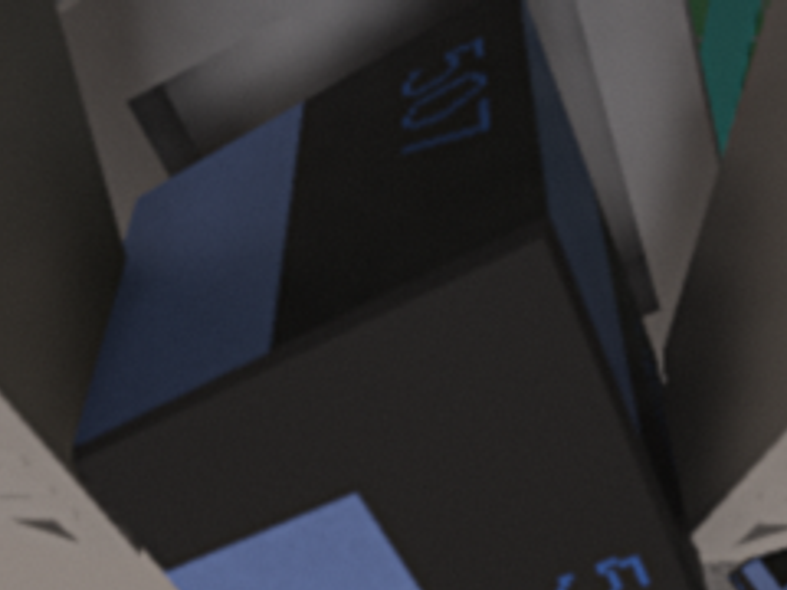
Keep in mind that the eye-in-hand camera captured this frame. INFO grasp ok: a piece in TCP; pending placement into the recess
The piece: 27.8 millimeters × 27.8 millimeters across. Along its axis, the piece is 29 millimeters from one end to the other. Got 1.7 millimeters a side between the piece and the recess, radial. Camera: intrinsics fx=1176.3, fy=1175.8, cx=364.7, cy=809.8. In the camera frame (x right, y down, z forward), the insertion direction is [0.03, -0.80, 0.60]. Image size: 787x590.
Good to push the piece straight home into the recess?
Not yet. Roll the piece 3° clockwise, as seen from its rear end. Then guide it straight in.
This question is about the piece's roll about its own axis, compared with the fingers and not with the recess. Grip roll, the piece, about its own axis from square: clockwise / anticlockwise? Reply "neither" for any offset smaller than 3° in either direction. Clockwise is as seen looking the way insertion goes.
anticlockwise
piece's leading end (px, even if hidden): (410, 278)
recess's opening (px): (410, 212)
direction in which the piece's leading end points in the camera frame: [0.03, -0.80, 0.60]
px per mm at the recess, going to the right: 13.1
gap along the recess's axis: 9 mm
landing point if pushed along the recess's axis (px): (411, 214)
